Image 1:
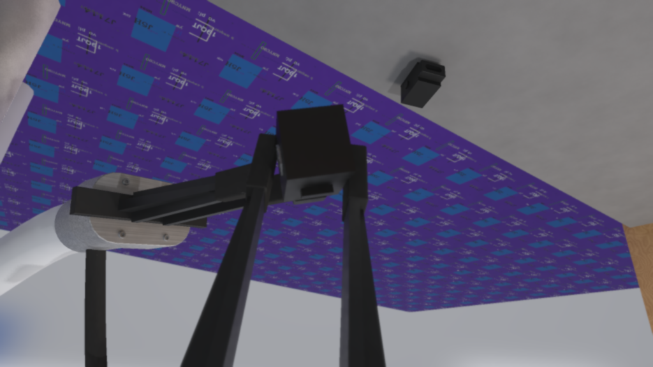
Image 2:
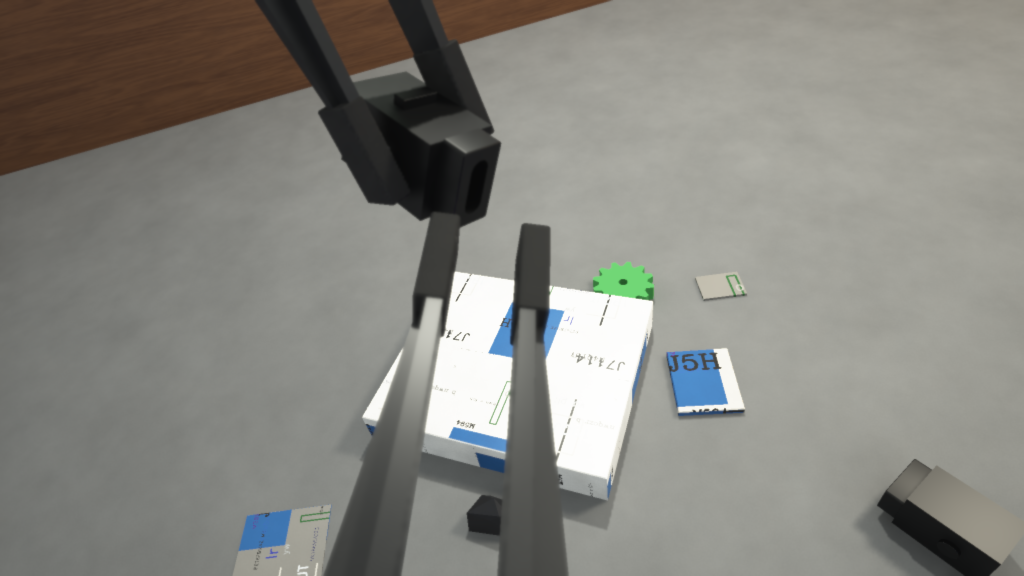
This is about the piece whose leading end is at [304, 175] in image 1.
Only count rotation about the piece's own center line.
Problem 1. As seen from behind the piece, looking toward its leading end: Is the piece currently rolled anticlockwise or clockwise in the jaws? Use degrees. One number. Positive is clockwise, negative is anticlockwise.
-16
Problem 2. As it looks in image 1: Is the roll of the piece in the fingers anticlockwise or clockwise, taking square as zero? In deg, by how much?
Anticlockwise, 16 degrees
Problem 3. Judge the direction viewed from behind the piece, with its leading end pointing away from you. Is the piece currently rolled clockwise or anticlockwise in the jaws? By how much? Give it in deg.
Anticlockwise, 16 degrees
